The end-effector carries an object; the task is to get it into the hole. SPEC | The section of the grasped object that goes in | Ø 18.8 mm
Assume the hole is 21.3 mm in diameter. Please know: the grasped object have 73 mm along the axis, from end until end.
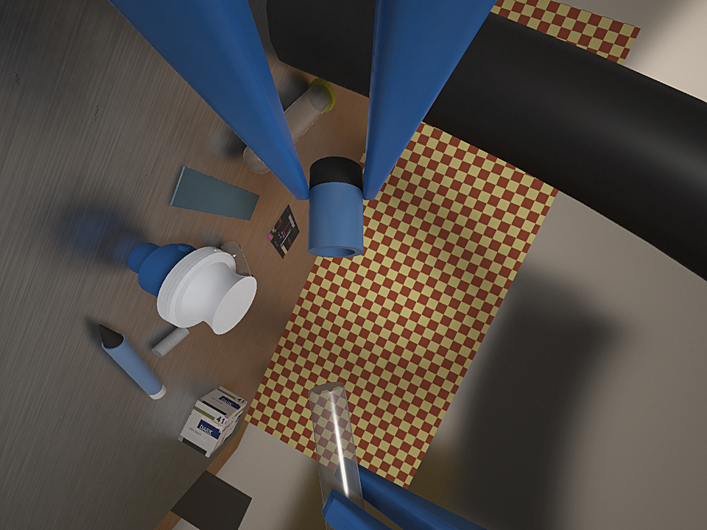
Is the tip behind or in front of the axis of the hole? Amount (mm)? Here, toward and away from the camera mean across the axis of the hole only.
Unclear from this view: probably between 4.0 mm in front and 7.0 mm behind. A closer look or another angle would help.
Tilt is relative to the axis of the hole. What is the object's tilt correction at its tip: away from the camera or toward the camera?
The tip needs 5° toward the camera.
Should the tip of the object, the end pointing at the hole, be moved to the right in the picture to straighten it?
Yes
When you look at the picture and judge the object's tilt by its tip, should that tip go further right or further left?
The tip should go further right.
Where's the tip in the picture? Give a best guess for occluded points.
(326, 386)
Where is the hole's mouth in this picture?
(335, 252)
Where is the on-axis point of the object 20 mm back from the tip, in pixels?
(332, 429)
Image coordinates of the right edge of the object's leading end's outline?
(342, 383)
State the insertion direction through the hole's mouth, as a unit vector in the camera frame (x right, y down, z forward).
[0.00, -0.99, 0.16]
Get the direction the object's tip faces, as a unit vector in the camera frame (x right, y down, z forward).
[-0.18, -0.96, 0.23]
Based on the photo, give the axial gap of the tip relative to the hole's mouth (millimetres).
70.2 mm
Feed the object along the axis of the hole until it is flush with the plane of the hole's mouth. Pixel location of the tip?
(328, 253)
